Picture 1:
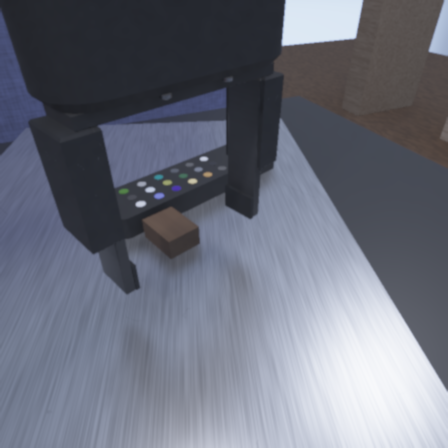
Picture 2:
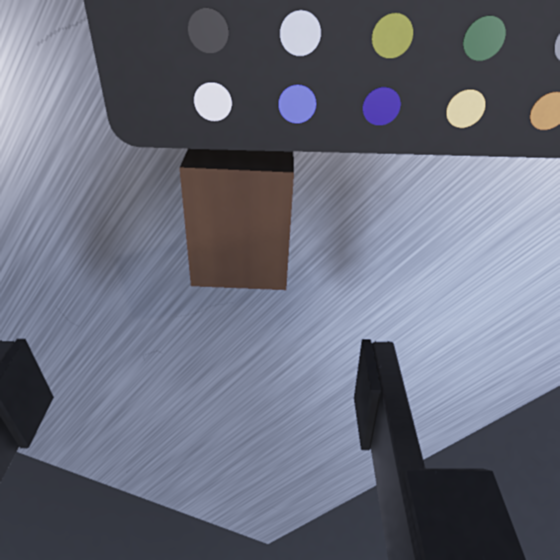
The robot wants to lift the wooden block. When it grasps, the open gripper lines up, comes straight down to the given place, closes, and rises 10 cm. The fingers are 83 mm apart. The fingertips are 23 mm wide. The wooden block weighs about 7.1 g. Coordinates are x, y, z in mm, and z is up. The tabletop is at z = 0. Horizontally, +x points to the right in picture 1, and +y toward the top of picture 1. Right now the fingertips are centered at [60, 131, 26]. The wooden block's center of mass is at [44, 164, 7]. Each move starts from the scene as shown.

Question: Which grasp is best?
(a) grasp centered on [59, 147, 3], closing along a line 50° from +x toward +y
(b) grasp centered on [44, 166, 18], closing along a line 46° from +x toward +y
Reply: (a)

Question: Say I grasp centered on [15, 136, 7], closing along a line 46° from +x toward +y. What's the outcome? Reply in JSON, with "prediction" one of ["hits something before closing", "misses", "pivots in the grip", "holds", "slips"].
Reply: {"prediction": "hits something before closing"}

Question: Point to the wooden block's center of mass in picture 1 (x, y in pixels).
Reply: [171, 231]

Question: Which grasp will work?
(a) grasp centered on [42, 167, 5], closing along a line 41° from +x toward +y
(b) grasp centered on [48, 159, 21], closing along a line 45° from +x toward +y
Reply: (a)

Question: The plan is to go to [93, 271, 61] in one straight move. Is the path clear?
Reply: Yes
